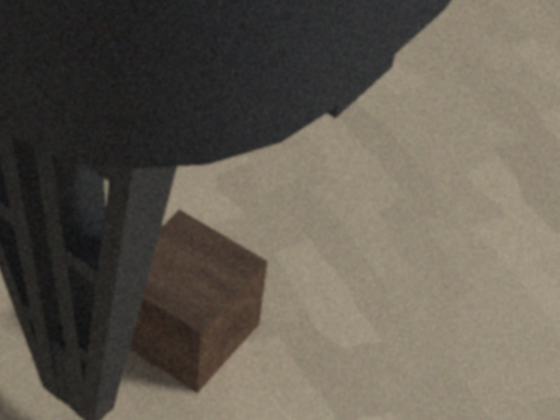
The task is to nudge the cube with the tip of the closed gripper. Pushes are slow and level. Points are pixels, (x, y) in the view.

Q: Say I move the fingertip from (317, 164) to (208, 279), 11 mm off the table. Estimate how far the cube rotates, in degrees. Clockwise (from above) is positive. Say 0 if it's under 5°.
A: 0
